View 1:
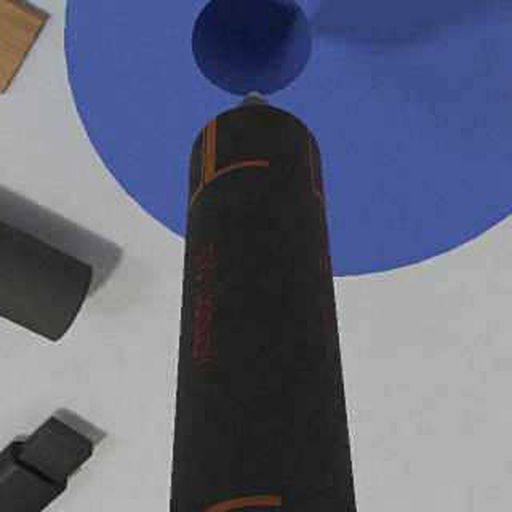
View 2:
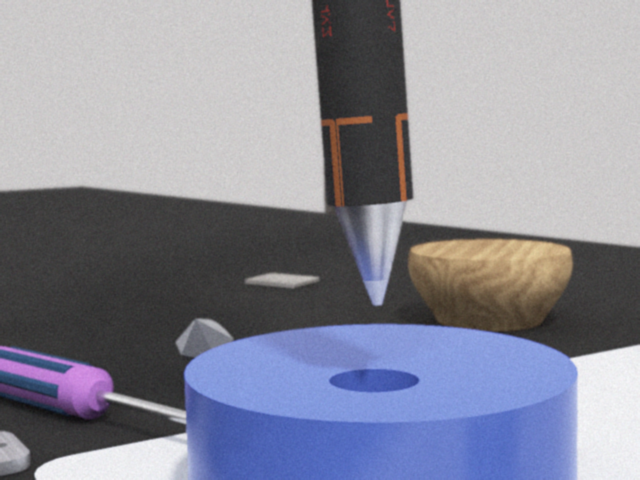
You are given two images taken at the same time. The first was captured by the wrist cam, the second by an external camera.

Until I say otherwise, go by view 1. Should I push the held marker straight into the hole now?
Not yet. Swing the held marker's rear end 3 degrees away from the camera, pivoting on its leading end. Move the held marker 1.0 mm toward the camera. Then guide it straight in.
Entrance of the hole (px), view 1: (251, 42)
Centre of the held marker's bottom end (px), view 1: (253, 97)
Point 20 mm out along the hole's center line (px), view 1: (253, 102)
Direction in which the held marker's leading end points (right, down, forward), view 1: [0.00, -0.59, 0.81]
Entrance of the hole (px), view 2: (374, 380)
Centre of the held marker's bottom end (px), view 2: (377, 304)
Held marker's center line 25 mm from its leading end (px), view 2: (369, 187)
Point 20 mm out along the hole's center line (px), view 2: (372, 288)
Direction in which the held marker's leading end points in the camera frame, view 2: [0.08, 0.99, 0.11]
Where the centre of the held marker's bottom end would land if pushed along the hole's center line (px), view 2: (378, 379)
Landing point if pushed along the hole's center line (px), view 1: (252, 48)
